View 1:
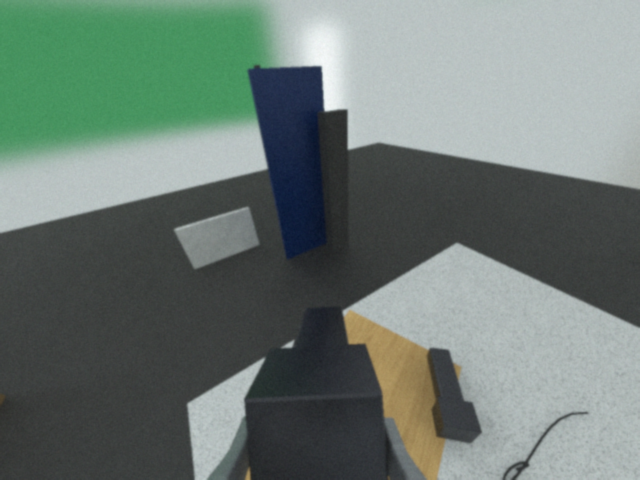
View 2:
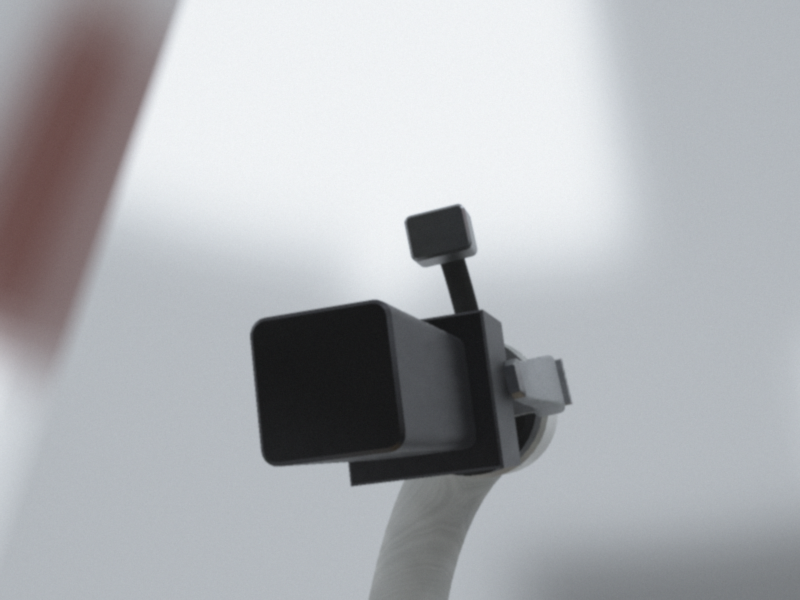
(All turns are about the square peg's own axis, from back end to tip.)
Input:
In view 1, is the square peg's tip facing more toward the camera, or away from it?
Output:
Away

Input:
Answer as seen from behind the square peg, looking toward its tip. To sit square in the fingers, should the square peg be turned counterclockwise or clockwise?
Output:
Clockwise
